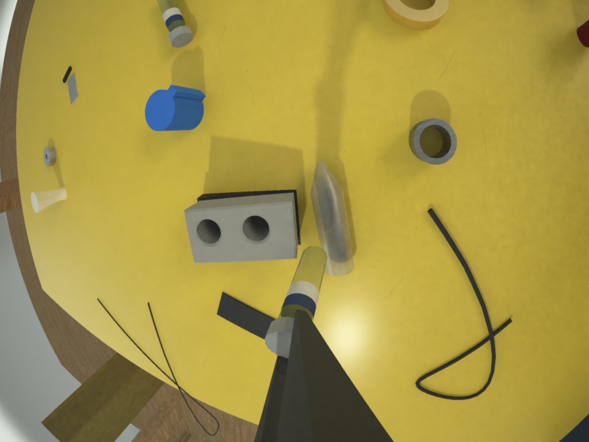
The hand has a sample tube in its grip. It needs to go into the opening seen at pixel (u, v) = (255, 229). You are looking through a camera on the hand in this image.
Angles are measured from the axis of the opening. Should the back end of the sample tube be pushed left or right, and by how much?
Right, 9°

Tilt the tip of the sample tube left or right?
Left

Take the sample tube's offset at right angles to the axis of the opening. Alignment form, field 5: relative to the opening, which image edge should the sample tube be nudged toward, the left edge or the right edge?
Left edge

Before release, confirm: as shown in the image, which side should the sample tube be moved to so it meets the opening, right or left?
Left

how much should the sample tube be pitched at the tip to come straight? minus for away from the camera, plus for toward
-13°

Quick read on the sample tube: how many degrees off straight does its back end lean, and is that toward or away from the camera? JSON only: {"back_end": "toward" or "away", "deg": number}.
{"back_end": "away", "deg": 13}

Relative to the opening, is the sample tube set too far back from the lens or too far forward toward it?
Too far back from the lens, 5.5 mm.

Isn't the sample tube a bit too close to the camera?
No
